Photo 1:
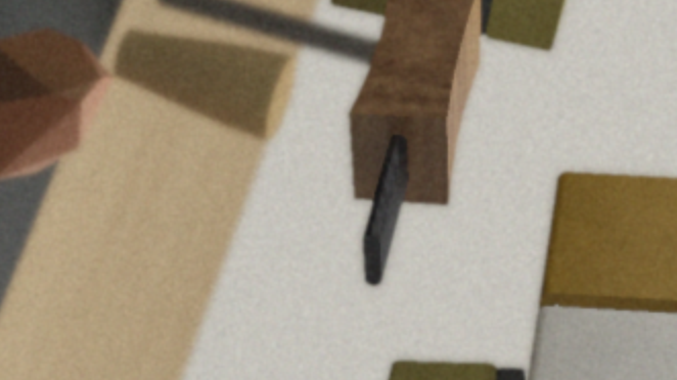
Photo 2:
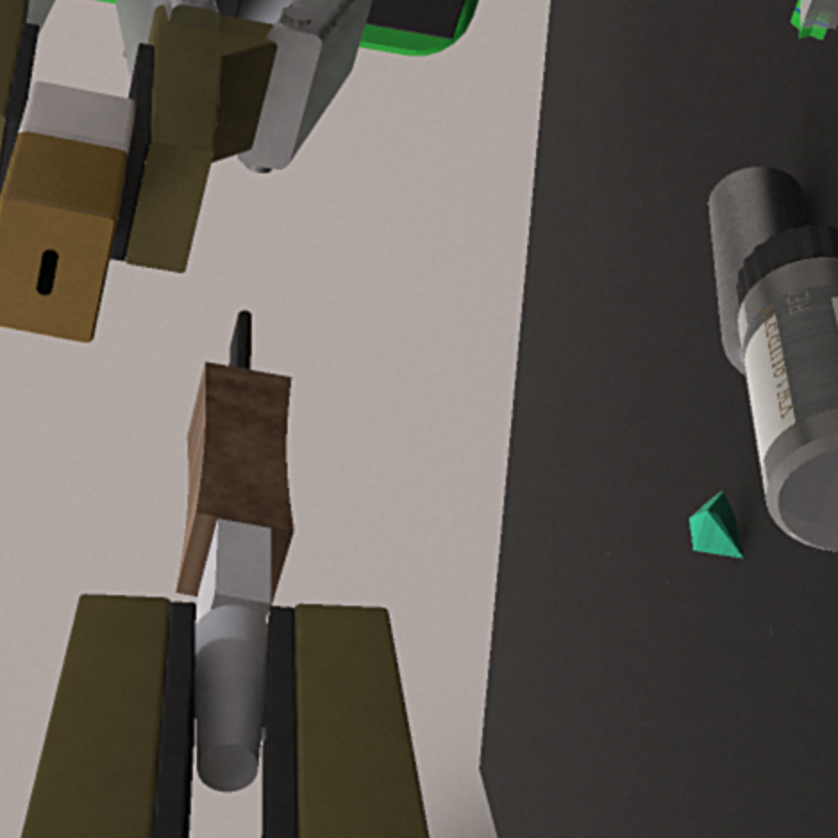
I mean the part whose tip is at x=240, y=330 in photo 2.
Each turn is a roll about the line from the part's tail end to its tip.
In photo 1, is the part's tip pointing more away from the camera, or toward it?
toward
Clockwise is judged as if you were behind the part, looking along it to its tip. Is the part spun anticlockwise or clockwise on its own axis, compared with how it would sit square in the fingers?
clockwise
